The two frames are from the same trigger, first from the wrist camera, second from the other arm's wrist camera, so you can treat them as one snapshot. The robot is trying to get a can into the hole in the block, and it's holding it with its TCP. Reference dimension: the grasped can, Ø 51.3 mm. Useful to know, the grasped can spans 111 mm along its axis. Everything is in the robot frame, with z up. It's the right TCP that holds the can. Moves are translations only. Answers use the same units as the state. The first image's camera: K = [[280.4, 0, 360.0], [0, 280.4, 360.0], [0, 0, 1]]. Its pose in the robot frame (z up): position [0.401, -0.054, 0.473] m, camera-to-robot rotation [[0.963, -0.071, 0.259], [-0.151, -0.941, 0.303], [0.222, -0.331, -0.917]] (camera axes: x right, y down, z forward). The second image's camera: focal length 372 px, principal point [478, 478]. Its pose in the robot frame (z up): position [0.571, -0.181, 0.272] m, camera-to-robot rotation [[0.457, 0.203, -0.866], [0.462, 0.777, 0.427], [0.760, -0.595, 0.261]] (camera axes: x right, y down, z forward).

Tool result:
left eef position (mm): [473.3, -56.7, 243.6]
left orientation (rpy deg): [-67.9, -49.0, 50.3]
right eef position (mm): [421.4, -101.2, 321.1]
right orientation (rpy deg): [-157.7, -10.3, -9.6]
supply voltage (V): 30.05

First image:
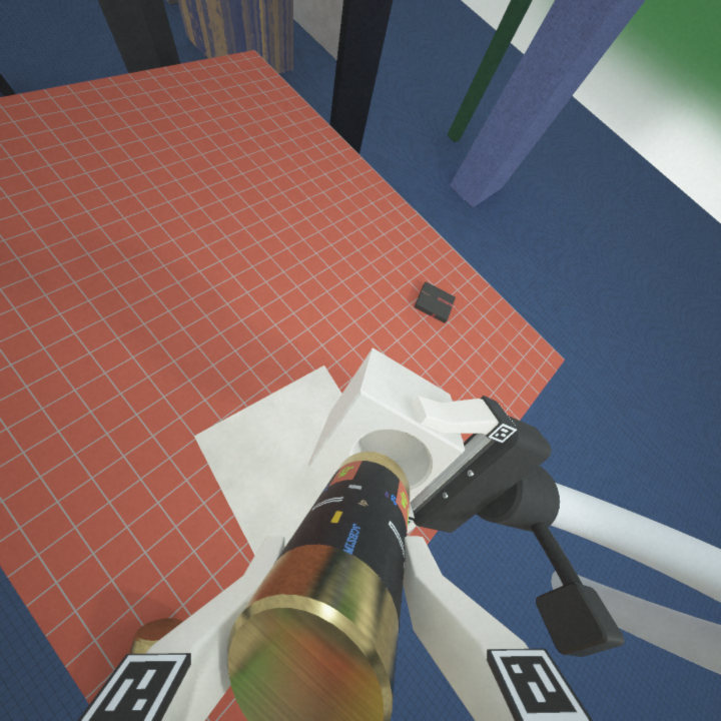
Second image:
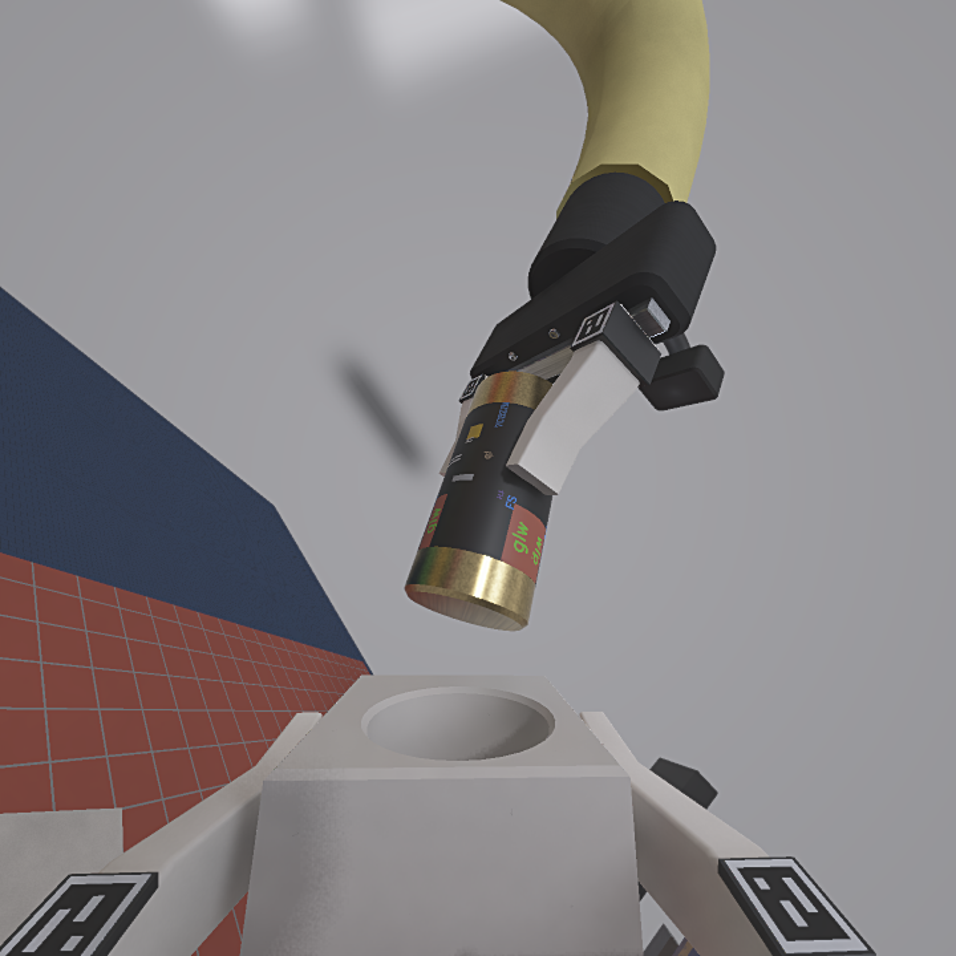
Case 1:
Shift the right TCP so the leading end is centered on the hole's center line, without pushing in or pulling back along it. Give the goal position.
[431.8, -109.3, 319.5]
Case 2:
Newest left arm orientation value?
[-67.9, -49.0, 50.3]
